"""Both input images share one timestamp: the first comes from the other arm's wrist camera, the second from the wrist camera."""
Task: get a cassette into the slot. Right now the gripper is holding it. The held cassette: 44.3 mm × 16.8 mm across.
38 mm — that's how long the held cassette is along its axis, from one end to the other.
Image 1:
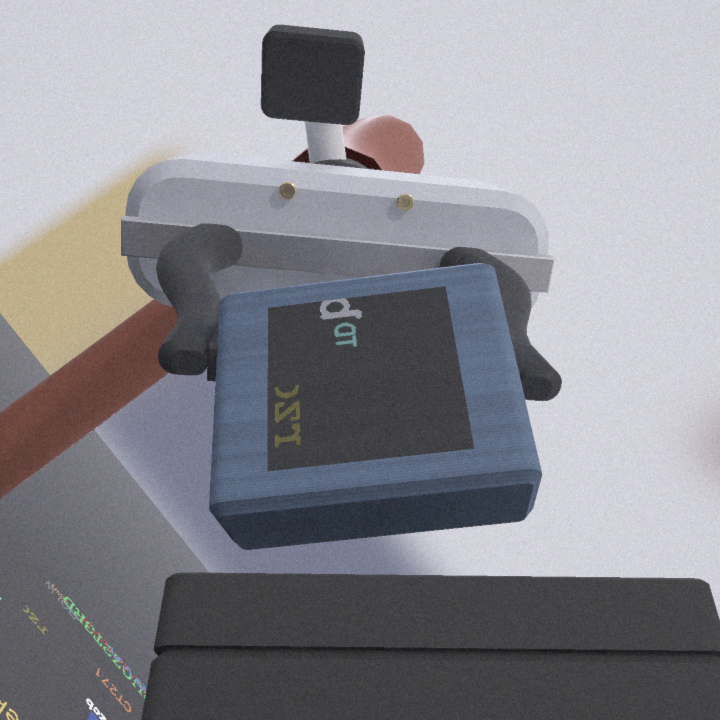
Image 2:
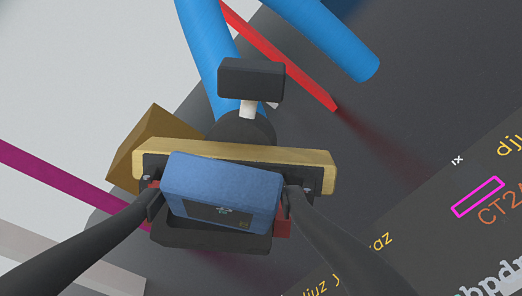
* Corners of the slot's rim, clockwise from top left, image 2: (171, 191), (260, 198), (257, 234), (165, 227)
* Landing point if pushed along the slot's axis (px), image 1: (379, 619)

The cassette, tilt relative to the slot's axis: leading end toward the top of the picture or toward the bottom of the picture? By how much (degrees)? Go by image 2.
3° down
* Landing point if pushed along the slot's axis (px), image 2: (225, 214)

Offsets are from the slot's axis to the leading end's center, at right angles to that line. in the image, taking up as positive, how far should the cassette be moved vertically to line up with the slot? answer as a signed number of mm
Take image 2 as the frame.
+0.9 mm
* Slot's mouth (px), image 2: (213, 212)
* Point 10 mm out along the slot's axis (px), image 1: (422, 543)
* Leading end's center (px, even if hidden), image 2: (223, 208)

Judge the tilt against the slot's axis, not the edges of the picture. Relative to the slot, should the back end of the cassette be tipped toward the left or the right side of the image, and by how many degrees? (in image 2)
Toward the left side, 5 degrees
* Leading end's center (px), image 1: (378, 519)
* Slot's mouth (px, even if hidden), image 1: (426, 619)
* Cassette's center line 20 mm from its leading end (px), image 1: (367, 395)
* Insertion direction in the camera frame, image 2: [-0.01, 0.38, 0.93]

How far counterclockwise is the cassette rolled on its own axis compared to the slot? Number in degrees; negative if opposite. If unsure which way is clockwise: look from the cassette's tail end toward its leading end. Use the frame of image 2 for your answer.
-7

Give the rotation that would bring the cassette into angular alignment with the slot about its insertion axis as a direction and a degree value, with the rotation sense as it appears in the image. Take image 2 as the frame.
anticlockwise 7 deg
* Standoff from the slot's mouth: 1.36 cm
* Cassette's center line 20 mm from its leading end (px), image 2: (222, 195)

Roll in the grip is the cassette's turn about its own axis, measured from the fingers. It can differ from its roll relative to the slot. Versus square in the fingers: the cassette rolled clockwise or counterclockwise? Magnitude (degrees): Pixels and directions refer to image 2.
13° clockwise
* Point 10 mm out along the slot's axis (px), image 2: (211, 208)

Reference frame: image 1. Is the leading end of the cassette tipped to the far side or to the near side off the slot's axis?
Far side

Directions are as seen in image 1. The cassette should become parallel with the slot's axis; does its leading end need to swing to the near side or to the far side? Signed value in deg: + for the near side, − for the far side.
+3
